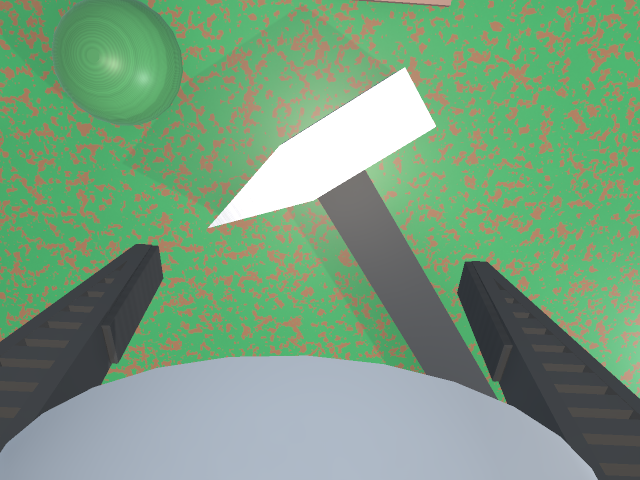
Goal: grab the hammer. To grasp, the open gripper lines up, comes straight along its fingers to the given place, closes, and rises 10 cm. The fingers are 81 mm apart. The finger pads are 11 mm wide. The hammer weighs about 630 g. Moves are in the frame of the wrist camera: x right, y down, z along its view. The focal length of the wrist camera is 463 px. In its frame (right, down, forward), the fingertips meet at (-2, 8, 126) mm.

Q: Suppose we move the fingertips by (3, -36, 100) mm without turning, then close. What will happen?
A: A finger hits the hammer on the way in.

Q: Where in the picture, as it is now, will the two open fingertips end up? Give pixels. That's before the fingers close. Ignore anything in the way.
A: (238, 178) and (404, 187)

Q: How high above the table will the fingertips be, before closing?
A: 14 mm

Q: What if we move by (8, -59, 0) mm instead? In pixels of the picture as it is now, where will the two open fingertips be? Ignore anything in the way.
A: (192, 44) and (490, 61)

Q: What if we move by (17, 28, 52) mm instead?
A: (253, 329) and (463, 339)

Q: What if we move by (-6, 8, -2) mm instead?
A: (135, 292) and (438, 307)

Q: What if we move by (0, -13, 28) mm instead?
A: (192, 218) and (436, 230)

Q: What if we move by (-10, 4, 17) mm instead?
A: (147, 272) and (411, 285)

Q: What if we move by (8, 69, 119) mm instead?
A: (254, 381) and (407, 388)
